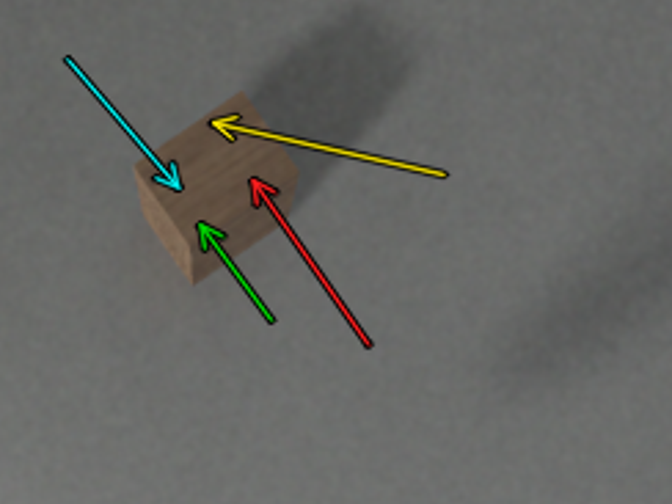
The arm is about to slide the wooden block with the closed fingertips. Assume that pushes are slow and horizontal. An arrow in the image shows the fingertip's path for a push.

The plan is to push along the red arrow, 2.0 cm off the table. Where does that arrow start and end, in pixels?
From [368, 344] to [253, 180]

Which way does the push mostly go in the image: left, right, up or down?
up

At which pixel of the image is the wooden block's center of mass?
[215, 195]

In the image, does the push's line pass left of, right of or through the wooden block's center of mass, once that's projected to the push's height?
Right of it

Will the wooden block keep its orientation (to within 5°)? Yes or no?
No
